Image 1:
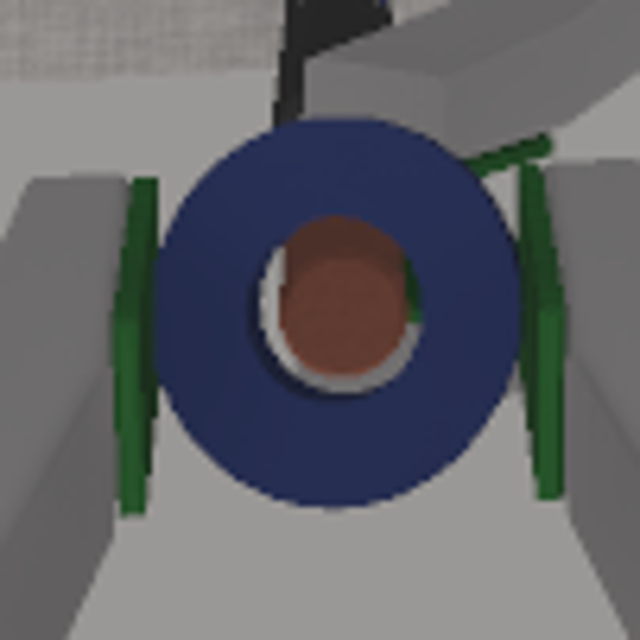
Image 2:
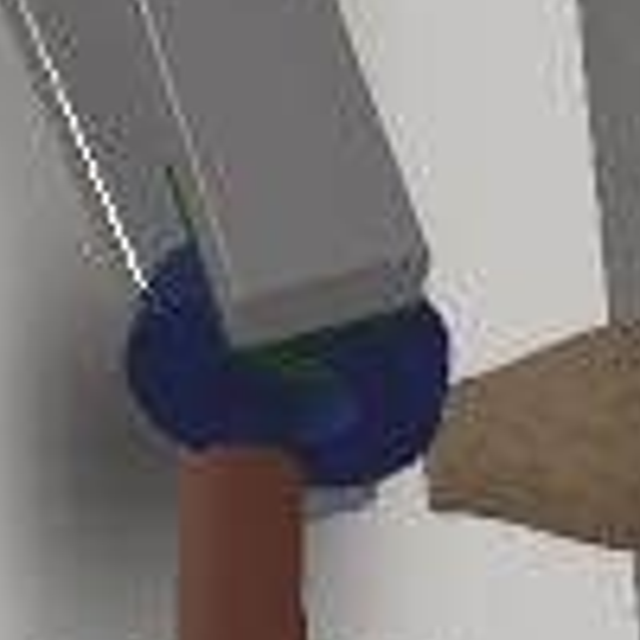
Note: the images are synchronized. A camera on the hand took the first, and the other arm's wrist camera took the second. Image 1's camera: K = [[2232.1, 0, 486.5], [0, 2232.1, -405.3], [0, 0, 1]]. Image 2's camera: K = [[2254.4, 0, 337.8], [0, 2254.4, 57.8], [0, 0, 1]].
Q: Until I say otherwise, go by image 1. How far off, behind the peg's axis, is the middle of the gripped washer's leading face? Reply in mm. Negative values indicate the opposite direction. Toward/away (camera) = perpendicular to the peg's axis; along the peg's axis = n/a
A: -2

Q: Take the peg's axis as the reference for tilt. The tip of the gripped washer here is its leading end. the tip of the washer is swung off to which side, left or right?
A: right

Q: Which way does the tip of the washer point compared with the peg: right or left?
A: Right

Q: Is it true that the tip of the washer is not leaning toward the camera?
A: Yes

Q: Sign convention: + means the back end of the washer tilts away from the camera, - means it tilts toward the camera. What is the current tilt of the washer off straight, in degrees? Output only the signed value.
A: -13

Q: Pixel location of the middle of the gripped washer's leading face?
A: (346, 302)

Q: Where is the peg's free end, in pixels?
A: (343, 315)

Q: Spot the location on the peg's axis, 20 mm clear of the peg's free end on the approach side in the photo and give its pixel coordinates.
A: (345, 427)

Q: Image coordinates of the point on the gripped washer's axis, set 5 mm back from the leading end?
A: (334, 308)

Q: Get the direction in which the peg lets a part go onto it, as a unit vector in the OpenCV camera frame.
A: [-0.07, 0.02, 1.00]

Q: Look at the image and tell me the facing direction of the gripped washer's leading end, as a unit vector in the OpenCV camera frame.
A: [0.07, 0.23, 0.97]

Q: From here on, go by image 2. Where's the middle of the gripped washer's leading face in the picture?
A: (279, 396)

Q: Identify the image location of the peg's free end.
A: (243, 466)

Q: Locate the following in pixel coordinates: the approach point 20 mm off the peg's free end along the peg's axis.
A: (246, 211)

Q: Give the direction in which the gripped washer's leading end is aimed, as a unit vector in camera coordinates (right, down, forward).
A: [-0.19, 0.70, -0.69]

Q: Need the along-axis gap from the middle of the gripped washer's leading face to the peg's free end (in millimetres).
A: 5

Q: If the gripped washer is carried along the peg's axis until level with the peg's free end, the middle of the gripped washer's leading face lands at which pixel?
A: (279, 466)

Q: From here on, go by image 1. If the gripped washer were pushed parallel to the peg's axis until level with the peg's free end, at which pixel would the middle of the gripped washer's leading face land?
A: (345, 277)

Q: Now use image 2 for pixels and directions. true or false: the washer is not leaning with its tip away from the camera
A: true

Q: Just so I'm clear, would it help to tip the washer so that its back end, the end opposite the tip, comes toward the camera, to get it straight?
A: Yes
